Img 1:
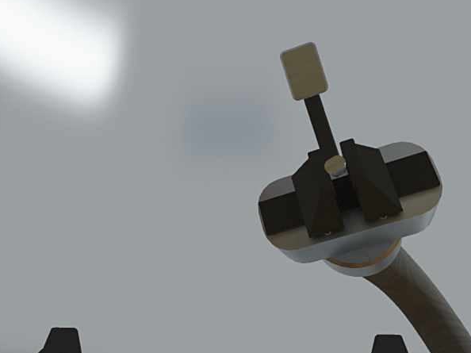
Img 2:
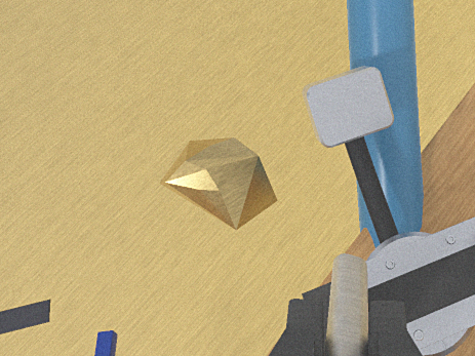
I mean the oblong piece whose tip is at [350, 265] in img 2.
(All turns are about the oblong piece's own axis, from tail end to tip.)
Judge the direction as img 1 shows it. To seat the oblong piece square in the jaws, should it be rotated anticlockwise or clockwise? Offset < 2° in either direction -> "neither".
Clockwise

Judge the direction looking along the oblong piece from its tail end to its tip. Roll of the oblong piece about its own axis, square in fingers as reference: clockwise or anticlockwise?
Clockwise
